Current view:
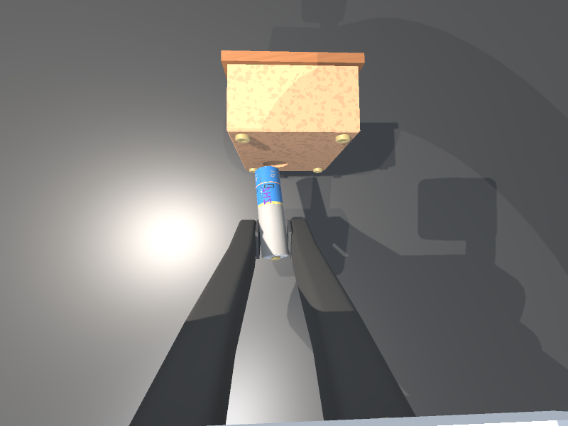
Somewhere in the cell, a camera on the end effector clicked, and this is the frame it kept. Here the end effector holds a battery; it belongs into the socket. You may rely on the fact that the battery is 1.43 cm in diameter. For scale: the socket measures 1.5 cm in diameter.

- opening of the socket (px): (275, 164)
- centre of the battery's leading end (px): (266, 171)
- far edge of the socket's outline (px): (275, 167)
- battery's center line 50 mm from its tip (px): (275, 257)
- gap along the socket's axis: 5 mm
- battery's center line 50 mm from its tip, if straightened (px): (267, 257)
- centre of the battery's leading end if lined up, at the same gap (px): (275, 172)
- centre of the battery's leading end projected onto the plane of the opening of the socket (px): (266, 162)

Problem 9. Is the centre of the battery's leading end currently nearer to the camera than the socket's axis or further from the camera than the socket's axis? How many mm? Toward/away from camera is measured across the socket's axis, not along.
Can't tell exactly from this view: probably between 10 mm nearer and 0 mm. I'd look again from closer, or from another side.

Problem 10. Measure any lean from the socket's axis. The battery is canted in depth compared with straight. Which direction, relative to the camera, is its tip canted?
Away from the camera

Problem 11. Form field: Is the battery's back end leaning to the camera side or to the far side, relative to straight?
The back end leans 15° to the camera side.

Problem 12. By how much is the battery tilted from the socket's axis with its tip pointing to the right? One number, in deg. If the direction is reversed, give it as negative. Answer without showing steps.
-5
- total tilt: 16 deg
